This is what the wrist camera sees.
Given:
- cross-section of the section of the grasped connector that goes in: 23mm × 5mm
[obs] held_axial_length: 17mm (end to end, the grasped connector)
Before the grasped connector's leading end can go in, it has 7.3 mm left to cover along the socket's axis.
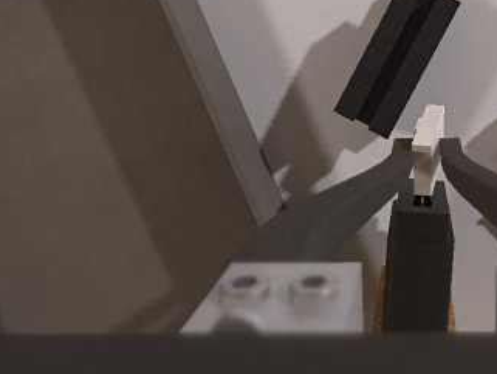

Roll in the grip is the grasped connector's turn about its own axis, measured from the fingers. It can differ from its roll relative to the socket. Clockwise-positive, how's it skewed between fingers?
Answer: +10°

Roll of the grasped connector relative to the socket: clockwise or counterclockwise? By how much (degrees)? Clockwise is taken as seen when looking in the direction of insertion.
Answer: 10° clockwise

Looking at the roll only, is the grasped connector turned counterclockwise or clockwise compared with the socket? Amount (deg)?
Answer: 10° clockwise

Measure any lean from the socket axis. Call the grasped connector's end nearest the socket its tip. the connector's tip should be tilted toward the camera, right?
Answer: yes
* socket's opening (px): [422, 194]
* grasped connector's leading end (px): [429, 173]
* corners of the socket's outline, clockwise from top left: [414, 183], [430, 184], [432, 207], [413, 206]
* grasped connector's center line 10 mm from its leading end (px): [429, 145]
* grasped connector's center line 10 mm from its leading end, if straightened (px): [431, 141]
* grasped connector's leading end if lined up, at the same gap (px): [424, 171]
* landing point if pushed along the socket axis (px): [428, 196]
